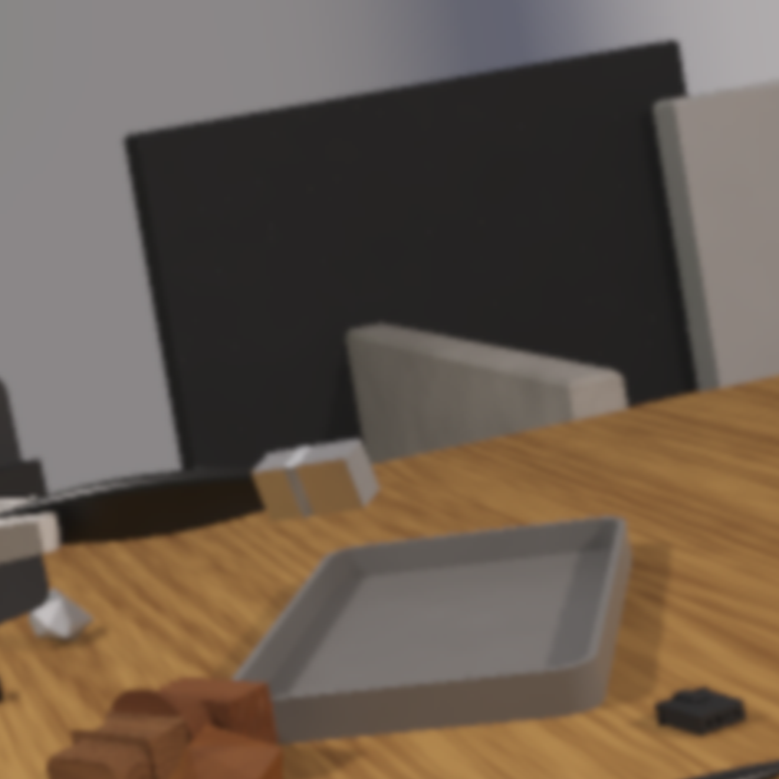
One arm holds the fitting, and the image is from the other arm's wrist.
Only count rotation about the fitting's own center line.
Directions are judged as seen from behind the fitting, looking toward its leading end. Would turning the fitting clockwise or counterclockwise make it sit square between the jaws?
Counterclockwise

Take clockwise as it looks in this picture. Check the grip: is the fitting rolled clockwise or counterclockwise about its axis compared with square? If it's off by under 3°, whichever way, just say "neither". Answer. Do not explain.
Counterclockwise

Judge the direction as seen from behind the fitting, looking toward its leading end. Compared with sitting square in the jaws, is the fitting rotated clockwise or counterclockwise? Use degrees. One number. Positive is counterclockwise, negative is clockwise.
-17
